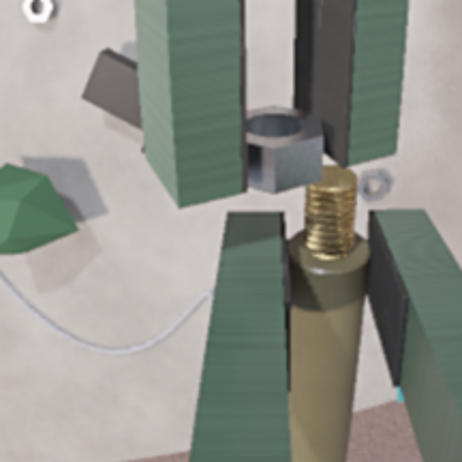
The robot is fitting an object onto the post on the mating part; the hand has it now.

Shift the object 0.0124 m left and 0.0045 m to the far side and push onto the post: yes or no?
No. That move goes the wrong way. Move the object 0.0124 m right and 0.0045 m to the far side. Then guide it straight on.
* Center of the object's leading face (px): (274, 169)
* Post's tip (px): (331, 175)
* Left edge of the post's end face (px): (305, 175)
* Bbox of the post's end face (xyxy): [305, 163, 358, 188]
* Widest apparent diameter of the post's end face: 53 px
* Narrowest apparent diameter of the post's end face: 25 px
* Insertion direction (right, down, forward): [-0.03, 0.93, 0.36]
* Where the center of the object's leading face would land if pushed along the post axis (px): (274, 184)
